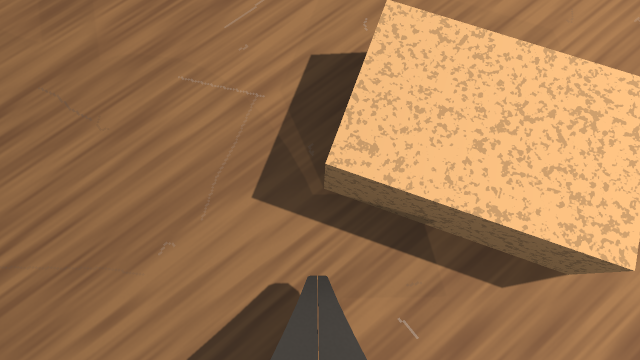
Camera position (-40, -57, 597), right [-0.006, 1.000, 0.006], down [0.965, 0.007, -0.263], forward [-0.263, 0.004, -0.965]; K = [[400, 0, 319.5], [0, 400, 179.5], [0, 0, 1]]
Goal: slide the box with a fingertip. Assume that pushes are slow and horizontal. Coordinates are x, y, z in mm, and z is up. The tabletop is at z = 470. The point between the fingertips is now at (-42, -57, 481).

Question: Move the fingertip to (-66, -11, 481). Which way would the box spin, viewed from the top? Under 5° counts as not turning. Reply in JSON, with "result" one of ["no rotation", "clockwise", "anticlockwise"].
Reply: {"result": "anticlockwise"}
